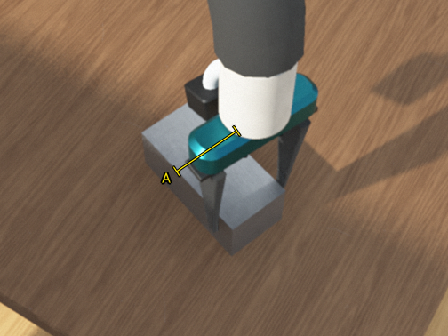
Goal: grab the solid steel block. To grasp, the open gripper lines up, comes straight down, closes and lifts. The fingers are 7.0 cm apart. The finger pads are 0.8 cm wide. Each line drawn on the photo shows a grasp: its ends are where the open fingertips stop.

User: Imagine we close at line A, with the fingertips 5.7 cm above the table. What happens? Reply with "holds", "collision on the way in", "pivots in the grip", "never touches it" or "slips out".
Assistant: never touches it
